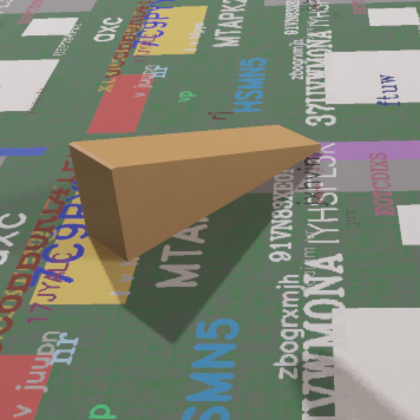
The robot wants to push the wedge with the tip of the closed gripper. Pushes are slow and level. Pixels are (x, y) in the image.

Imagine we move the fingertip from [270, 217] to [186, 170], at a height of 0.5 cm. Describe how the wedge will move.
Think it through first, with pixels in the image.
In the image, it goes mostly left.
The center of mass is at [179, 176]. Projected to the push's height, it's at [181, 196].
The push's line passes above the center of mass.
Pushing left, above the center of mass, turns it counterclockwise.
Answer: It slides, and turns counterclockwise by about 40° (seen from above).
